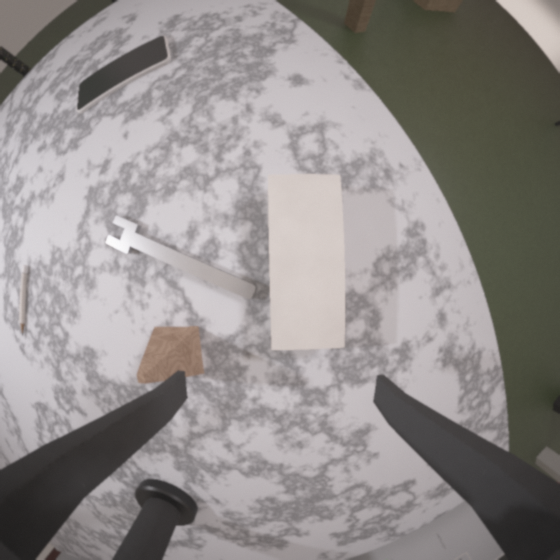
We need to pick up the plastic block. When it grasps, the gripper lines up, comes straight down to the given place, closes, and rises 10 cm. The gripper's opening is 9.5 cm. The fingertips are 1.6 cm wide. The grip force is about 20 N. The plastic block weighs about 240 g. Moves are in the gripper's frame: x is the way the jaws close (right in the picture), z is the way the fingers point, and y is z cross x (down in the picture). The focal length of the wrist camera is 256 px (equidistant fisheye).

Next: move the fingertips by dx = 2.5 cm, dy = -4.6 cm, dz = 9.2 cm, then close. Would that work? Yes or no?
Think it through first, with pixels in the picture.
Open fingertips: (254, 285) and (369, 287)
Their height above the table: 2.0 cm
Way in: clear.
The fingers overlap it by 1.3 cm from their tips.
Width at the pads: 5.8 cm
Once gripped, the pads press on it head-on.
Weight: about 240 g
Center of mass: (305, 261), 2.0 cm horizontally from the middle of where it's gripped
The pads can hold that.
Answer: Yes

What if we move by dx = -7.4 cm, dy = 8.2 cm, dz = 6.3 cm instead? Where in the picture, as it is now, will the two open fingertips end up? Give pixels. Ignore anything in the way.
(145, 425) and (247, 441)
